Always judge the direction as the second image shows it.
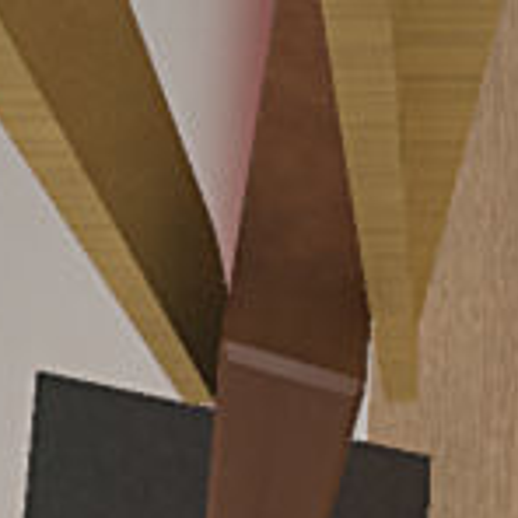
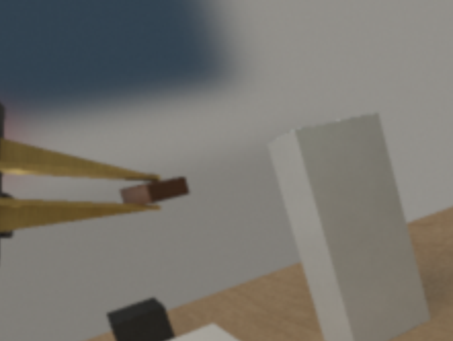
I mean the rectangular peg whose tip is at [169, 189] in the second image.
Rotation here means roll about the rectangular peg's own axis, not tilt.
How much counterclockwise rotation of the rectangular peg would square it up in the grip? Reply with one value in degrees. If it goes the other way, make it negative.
-19
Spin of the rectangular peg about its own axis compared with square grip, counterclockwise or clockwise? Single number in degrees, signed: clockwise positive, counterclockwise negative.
-19
